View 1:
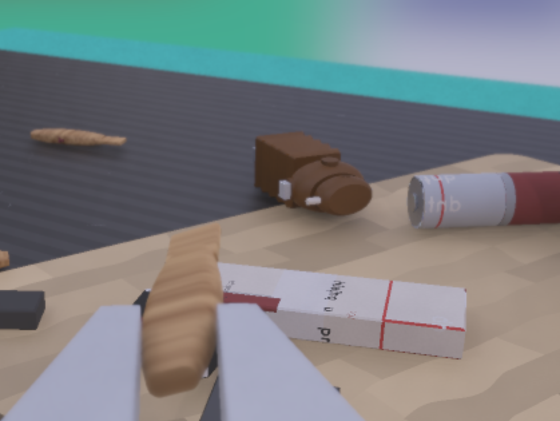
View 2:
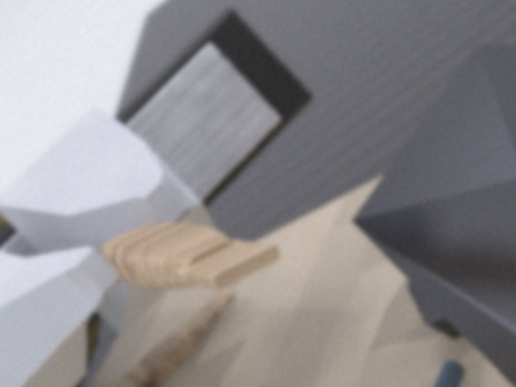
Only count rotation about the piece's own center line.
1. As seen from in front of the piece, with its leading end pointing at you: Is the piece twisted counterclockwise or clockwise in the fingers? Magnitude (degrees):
Clockwise, 18°
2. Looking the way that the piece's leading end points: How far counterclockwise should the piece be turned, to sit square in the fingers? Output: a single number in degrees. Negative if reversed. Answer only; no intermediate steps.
-18
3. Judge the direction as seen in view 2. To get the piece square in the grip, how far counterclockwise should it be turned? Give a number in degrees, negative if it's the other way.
+18
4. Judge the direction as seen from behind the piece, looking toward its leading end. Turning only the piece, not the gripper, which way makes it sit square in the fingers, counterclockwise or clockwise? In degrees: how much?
Clockwise, 18°
